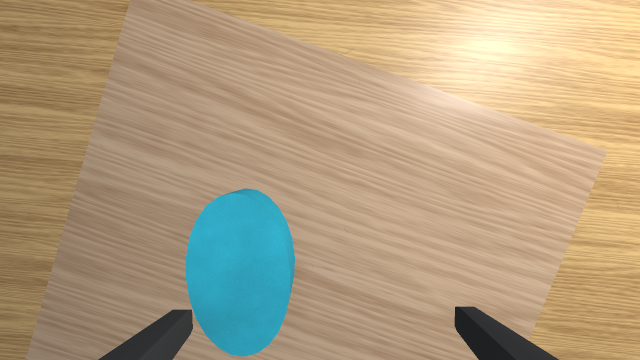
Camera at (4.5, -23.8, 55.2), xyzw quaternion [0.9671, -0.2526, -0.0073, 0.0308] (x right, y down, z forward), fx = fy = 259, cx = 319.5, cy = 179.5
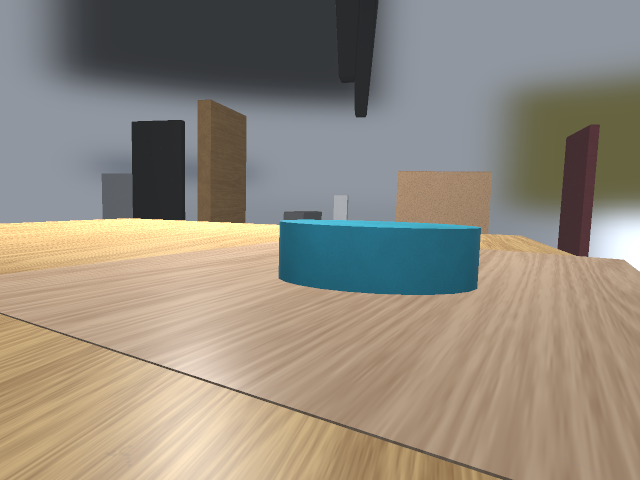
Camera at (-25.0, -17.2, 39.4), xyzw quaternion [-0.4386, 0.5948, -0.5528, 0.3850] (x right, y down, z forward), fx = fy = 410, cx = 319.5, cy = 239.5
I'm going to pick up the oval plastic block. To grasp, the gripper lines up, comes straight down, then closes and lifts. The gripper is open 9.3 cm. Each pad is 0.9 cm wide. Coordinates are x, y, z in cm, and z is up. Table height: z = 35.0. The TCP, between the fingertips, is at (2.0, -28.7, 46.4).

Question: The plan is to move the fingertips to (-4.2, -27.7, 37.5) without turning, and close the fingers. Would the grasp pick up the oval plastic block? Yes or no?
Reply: Yes

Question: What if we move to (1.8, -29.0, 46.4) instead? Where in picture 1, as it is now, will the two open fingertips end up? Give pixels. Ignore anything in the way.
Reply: (193, 328) and (454, 325)

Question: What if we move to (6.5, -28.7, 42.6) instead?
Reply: (308, 230) and (496, 228)

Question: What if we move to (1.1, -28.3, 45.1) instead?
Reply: (183, 304) and (414, 301)

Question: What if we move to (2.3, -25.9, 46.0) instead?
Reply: (166, 245) and (422, 242)

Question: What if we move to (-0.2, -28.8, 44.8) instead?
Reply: (168, 324) and (391, 322)

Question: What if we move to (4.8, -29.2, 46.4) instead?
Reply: (268, 292) and (532, 289)
